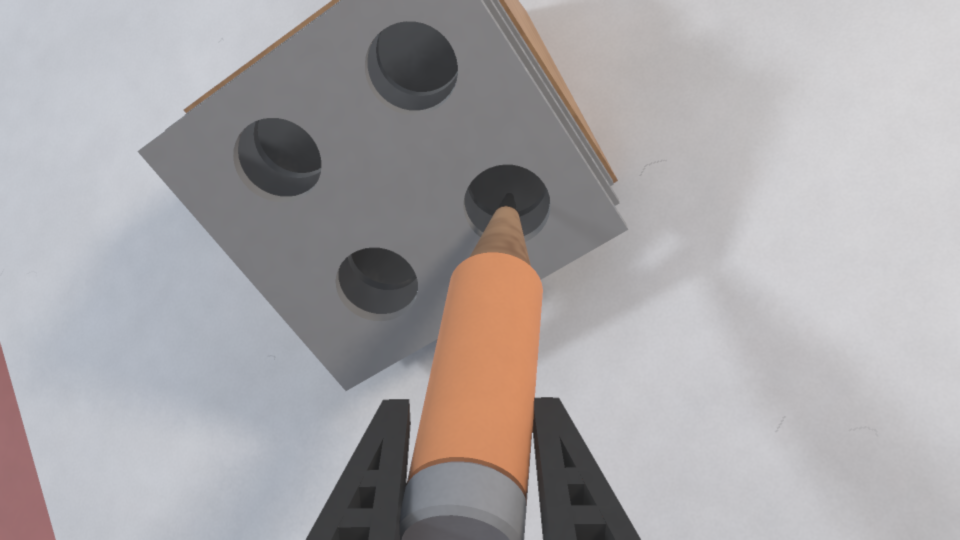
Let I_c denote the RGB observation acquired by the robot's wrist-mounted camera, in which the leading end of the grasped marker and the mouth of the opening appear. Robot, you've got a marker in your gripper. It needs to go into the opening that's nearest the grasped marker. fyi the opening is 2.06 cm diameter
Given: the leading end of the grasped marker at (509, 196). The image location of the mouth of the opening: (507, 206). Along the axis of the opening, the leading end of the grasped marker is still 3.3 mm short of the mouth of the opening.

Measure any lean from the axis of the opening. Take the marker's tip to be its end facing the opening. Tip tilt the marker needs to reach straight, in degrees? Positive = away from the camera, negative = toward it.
+12°
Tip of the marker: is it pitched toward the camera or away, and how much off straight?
Toward, 12°
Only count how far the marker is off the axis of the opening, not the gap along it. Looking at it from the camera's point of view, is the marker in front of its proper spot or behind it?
front
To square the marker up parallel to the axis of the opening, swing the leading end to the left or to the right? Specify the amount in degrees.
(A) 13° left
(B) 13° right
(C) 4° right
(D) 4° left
D
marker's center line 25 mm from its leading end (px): (500, 261)
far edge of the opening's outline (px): (506, 245)
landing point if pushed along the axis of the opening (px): (509, 191)
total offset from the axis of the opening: 3.8 mm
